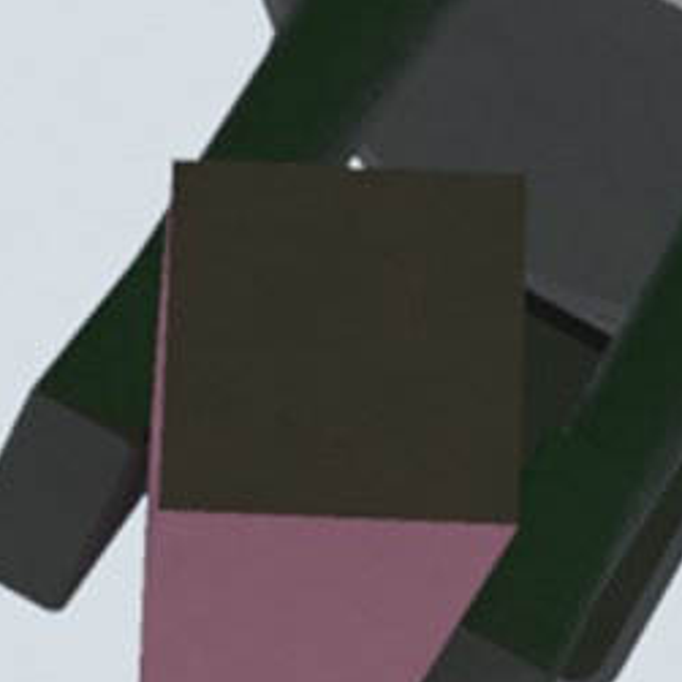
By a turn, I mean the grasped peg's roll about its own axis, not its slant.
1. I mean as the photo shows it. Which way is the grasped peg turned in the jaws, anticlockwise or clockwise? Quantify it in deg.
Anticlockwise, 27 deg
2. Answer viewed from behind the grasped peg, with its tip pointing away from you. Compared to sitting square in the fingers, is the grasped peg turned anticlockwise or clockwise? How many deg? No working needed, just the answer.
Clockwise, 27 deg
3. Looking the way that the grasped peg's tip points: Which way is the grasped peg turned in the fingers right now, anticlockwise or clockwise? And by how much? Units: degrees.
Clockwise, 27 deg
